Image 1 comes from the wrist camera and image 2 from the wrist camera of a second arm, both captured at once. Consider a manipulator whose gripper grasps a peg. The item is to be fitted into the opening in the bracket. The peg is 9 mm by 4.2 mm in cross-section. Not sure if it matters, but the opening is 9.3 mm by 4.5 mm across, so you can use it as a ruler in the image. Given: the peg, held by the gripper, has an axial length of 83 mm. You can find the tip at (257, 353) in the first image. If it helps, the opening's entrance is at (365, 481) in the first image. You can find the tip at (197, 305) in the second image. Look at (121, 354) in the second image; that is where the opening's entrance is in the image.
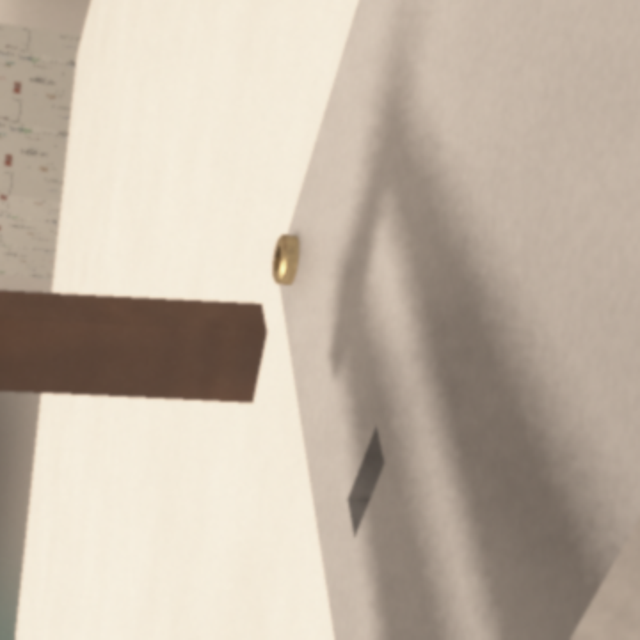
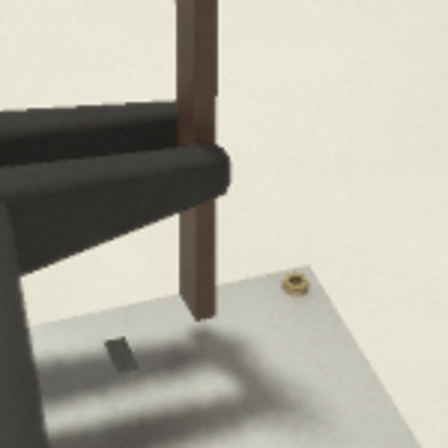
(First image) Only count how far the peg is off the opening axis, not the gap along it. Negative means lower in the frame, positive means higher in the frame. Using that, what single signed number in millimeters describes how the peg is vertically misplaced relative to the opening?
+10.2 mm

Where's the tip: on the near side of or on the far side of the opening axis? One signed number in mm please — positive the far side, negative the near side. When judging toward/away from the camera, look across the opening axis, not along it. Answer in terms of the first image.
12.5

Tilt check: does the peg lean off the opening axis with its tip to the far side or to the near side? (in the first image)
Near side

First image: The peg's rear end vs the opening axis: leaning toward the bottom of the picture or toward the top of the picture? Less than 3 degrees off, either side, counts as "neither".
Down

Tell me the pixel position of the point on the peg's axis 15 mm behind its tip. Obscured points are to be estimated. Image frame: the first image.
(99, 345)

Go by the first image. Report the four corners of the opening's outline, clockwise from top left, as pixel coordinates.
(376, 424), (384, 463), (354, 538), (347, 499)

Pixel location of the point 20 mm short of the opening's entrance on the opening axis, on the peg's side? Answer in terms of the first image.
(134, 452)

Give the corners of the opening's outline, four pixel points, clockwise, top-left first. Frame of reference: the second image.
(103, 341), (124, 336), (139, 368), (118, 373)

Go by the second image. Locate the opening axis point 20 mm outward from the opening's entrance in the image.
(123, 278)

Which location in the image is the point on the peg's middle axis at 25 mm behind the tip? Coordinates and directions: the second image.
(197, 199)

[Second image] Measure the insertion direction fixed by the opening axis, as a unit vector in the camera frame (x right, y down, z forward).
[-0.02, 0.65, 0.76]

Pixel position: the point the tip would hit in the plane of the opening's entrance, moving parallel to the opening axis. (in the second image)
(195, 334)

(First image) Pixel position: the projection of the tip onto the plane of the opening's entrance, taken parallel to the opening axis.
(337, 364)

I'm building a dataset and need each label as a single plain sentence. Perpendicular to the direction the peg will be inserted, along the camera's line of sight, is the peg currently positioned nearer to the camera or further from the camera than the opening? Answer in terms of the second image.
It is positioned further from the camera.
